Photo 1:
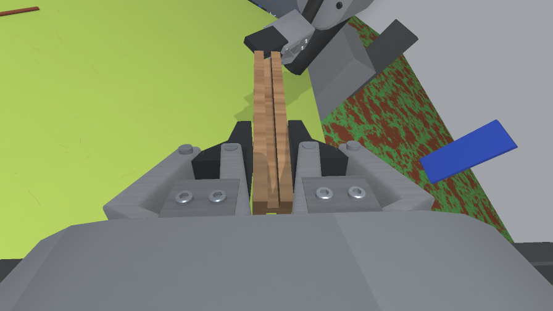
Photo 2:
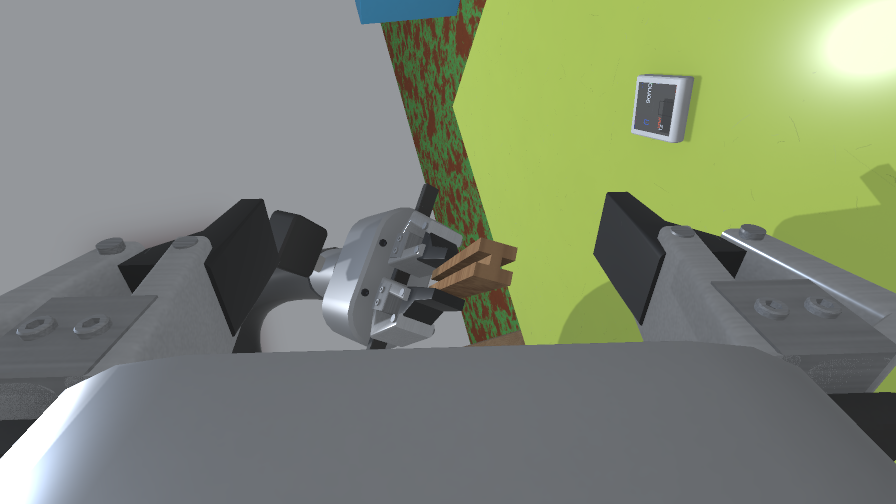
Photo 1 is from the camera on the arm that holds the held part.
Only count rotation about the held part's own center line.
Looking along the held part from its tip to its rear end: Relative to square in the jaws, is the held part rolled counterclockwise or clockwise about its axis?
Counterclockwise

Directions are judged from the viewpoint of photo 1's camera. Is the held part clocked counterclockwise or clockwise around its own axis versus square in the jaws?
Clockwise
